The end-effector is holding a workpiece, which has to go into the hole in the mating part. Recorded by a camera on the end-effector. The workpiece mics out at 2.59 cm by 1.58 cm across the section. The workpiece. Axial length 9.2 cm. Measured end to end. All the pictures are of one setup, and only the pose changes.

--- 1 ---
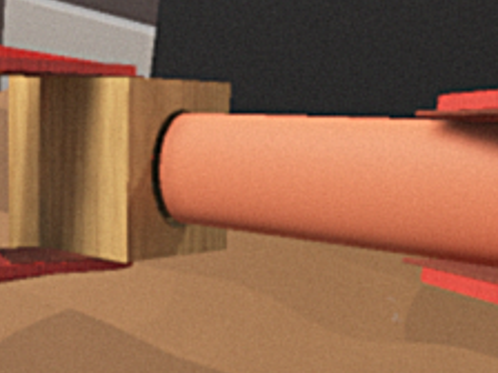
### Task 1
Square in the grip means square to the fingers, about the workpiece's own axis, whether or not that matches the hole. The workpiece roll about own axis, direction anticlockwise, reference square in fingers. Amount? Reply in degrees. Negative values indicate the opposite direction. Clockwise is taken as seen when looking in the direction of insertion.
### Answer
5
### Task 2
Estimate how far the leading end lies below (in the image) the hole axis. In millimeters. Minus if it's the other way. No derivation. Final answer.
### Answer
0
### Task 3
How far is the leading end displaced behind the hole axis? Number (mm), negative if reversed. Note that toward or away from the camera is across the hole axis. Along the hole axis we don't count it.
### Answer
0
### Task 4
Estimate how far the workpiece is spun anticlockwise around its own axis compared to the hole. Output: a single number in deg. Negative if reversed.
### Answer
0
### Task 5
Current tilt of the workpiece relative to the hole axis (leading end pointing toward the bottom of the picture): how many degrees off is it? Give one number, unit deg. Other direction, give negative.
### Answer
0
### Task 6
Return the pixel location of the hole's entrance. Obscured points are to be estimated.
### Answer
(180, 168)

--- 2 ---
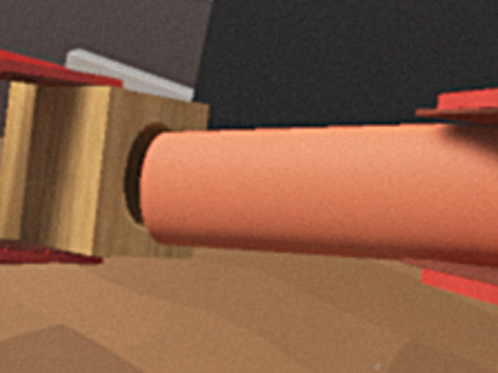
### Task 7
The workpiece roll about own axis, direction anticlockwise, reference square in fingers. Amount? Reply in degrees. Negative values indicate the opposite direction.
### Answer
0
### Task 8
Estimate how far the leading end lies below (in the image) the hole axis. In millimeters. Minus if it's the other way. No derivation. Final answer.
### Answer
3
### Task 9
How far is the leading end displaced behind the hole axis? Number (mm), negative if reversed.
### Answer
-12
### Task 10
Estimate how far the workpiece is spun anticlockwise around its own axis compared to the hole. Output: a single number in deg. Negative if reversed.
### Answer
1
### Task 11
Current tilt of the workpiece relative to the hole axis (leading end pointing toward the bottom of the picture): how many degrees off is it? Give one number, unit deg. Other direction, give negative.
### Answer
4
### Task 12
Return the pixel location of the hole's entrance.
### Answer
(152, 176)

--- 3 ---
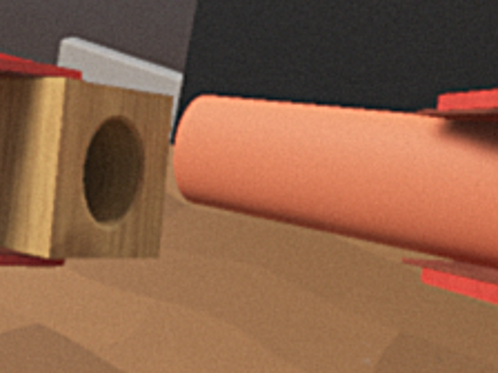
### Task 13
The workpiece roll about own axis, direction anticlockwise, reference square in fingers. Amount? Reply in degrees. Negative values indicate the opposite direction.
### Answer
0
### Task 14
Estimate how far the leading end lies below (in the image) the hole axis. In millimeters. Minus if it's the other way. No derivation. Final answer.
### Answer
-7
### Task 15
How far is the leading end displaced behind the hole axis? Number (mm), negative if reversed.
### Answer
12
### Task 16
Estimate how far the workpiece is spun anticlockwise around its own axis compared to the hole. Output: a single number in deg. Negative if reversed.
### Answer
0
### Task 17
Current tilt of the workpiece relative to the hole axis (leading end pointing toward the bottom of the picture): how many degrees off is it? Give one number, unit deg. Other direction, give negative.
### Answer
-3
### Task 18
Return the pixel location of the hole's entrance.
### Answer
(114, 172)

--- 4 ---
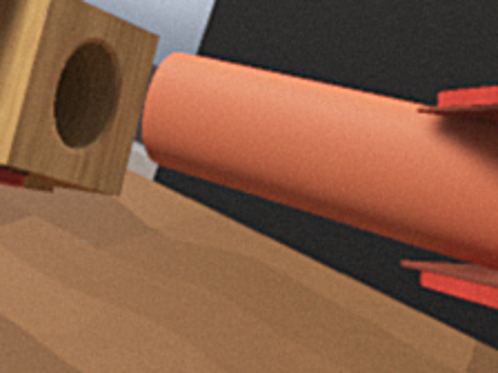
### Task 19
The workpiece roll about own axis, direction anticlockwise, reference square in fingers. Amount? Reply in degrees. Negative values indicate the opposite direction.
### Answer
1
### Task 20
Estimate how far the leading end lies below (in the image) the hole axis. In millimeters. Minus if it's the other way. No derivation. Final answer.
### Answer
2
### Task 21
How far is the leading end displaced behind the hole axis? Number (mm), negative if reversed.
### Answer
8
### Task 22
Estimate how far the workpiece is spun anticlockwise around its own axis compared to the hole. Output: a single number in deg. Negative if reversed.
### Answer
10
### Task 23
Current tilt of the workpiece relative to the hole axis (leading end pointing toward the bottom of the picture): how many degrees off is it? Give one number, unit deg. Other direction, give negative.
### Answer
-10
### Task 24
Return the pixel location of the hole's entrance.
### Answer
(87, 95)

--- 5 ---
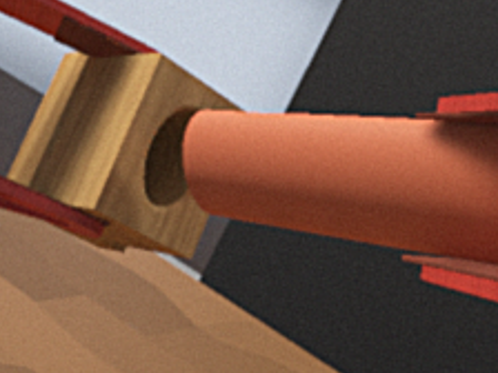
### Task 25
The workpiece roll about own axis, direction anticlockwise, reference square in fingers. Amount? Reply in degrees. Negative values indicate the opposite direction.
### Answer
18
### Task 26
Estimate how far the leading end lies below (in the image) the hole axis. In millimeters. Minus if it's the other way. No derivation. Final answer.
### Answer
1
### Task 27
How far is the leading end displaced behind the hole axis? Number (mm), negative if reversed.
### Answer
2
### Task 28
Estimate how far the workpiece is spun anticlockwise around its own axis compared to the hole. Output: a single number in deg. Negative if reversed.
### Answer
40
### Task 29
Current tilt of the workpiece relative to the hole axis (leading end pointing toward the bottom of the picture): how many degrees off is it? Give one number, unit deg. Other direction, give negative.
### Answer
-2
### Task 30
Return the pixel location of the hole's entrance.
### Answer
(176, 158)
